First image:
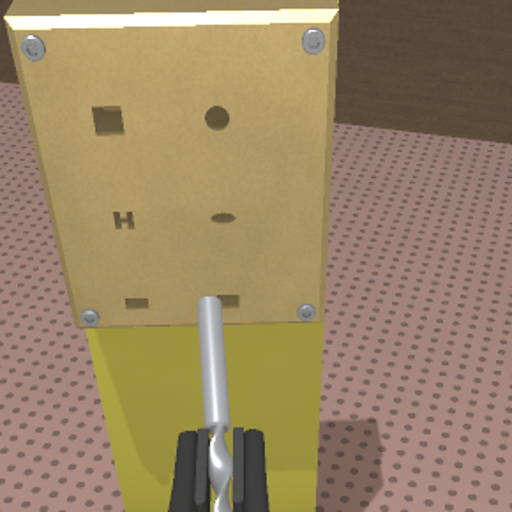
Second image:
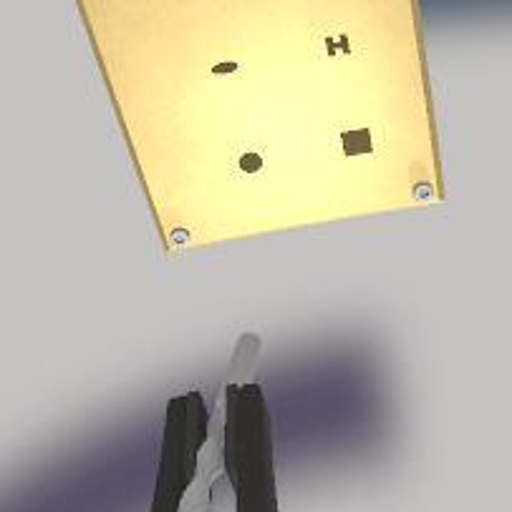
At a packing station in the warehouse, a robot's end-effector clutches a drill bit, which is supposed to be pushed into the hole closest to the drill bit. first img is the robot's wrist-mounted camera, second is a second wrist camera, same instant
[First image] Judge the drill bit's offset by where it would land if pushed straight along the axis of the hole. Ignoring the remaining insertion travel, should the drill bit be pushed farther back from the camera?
No.
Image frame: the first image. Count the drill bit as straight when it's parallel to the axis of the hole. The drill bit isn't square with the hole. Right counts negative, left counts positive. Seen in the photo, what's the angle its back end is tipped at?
-5°
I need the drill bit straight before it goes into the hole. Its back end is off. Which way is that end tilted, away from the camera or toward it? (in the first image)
Away from the camera.
